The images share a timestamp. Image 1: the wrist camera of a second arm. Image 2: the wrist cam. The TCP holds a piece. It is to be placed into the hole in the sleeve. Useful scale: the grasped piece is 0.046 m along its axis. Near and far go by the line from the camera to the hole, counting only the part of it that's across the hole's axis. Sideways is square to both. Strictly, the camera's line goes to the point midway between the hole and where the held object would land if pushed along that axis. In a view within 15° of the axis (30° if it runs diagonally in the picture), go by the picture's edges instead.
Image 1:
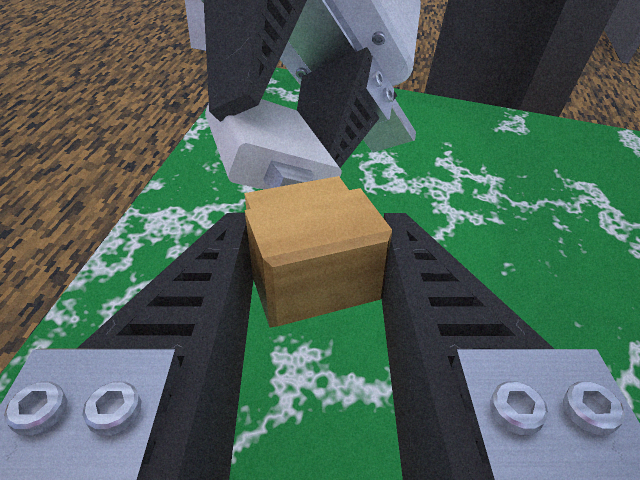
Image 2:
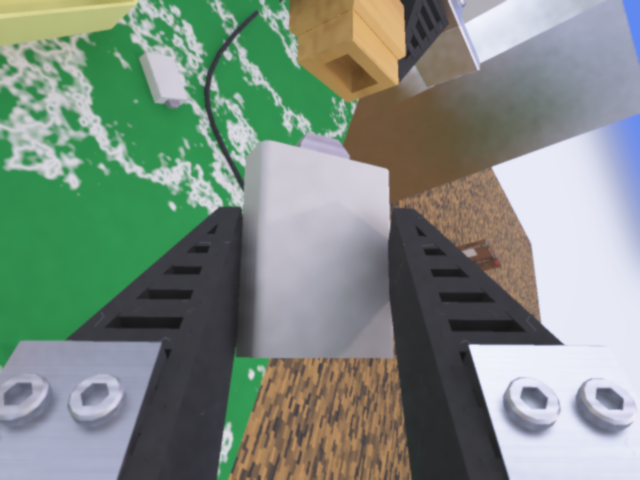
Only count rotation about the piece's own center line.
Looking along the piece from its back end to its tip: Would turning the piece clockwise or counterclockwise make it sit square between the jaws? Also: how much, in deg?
28° counterclockwise

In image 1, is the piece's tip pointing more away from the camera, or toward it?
toward

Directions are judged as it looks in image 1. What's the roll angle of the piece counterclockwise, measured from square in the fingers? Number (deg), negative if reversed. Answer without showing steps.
28

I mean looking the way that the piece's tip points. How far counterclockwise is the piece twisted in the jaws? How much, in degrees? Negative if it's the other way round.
-28
